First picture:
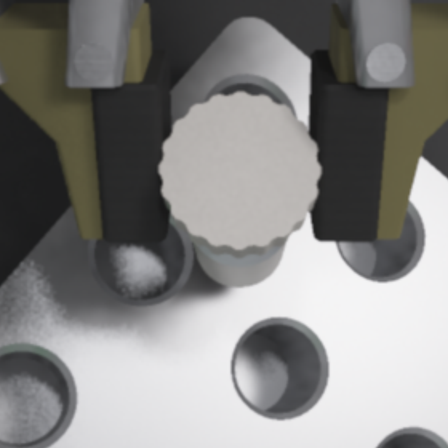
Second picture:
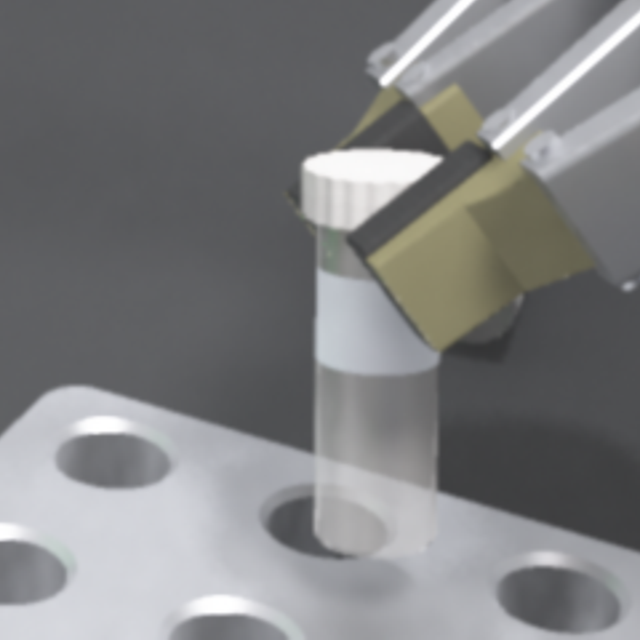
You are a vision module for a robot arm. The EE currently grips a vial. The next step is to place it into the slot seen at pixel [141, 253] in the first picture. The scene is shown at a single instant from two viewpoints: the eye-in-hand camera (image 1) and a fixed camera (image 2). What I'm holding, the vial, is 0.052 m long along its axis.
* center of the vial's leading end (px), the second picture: [375, 540]
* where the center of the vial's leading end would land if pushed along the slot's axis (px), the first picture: [230, 251]
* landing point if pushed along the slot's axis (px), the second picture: [370, 587]
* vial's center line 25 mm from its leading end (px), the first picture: [239, 215]
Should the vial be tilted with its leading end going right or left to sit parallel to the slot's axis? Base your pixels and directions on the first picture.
left
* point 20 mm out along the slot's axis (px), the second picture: [339, 396]
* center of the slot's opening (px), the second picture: [328, 520]
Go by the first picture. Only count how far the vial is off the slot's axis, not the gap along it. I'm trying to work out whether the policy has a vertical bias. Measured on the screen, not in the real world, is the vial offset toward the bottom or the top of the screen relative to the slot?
Top
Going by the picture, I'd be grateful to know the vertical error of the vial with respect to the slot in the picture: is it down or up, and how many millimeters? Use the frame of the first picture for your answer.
Up, 1.1 mm
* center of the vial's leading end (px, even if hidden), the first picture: [239, 244]
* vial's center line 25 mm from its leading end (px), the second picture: [377, 360]
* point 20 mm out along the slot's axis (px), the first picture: [158, 233]
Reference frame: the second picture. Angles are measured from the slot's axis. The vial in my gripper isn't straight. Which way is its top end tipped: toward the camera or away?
Away from the camera.
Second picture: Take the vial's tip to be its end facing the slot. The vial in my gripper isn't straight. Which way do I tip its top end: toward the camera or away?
Toward the camera.
